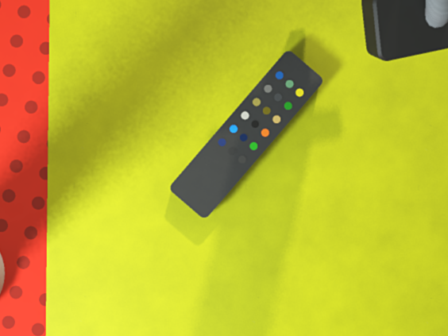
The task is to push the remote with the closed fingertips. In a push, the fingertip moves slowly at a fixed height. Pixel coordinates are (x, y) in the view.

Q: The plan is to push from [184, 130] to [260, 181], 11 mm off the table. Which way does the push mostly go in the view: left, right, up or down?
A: right

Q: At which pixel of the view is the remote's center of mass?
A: [246, 134]

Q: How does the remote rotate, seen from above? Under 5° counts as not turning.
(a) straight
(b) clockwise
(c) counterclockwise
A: c
